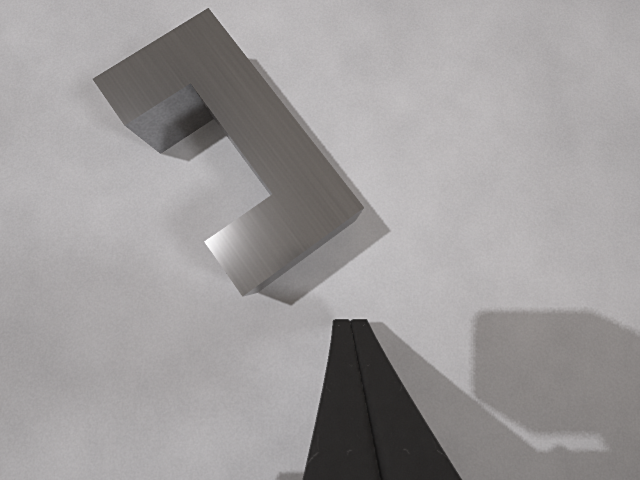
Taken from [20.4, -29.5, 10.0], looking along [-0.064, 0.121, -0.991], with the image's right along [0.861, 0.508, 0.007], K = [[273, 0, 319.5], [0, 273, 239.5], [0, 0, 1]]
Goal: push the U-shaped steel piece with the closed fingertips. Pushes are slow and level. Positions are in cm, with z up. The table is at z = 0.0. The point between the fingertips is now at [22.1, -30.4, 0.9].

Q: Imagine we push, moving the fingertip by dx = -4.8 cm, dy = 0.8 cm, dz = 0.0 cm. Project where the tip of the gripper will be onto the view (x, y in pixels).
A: [238, 232]

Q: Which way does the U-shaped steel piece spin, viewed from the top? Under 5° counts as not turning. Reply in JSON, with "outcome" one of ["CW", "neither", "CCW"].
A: {"outcome": "CW"}
